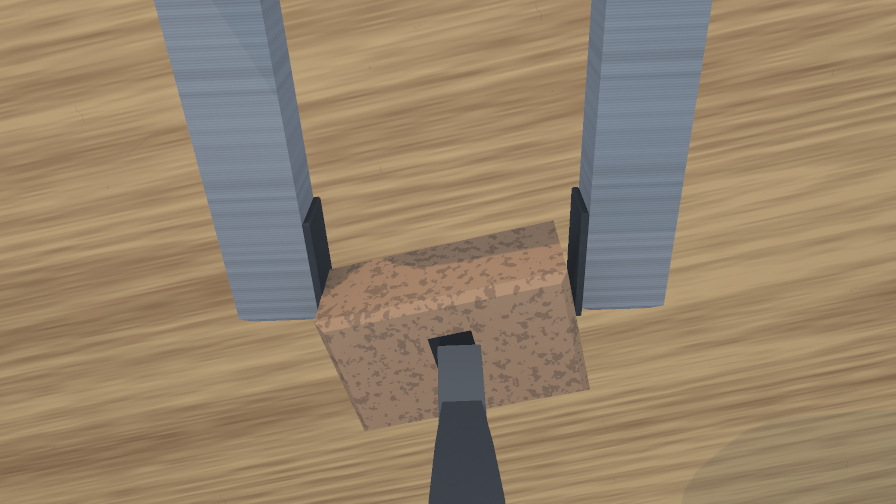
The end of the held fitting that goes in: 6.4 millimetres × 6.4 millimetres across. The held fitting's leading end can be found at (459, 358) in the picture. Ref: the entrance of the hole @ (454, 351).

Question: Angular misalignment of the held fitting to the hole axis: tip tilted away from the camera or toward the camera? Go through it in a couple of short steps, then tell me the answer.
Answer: Tip at (459, 358)
20 mm back along its center line: (465, 479)
If it were straight, that would be at (461, 466)
The difference has a component of 13.3 px away from the camera
At about 5.32 px/mm, that's 13.3 / 5.32 = 2.5 mm
Its rear end leans asin(2.5 / 20) = 7° that way, so its tip points toward the camera
Final answer: Toward

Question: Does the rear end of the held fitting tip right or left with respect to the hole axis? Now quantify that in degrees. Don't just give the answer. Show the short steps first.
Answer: Tip at (459, 358)
20 mm back along its center line: (465, 479)
If it were straight, that would be at (461, 466)
The difference has a component of 3.1 px right
At about 7.99 px/mm, that's 3.1 / 7.99 = 0.4 mm
Its rear end leans asin(0.4 / 20) = 1° that way, so its tip points left
Final answer: 1° right

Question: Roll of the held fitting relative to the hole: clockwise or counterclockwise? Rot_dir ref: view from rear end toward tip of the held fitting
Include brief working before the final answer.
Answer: Across its tip, its midline runs from (438, 359) to (480, 358)
Matched to the hole, that would run from (439, 362) to (480, 355)
So it's rolled about 12° clockwise
Final answer: Clockwise

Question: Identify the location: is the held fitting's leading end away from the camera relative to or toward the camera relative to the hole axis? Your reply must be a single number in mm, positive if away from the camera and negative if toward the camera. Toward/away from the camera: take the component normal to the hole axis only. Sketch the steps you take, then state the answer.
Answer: Tip at (459, 358), hole at (454, 351)
Gap along the axis ≈ 7.1 mm
Pushed straight in, it lands at (459, 329)
Its miss has a component of 22.0 px toward the camera
Scale that way ≈ 4.81 px/mm
Offset = 22.0 / 4.81 = 4.6 mm
Final answer: -4.6
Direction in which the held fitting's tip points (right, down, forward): [-0.03, -0.64, 0.77]
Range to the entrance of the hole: 10.7 cm
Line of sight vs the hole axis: 41°
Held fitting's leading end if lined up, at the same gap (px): (455, 381)
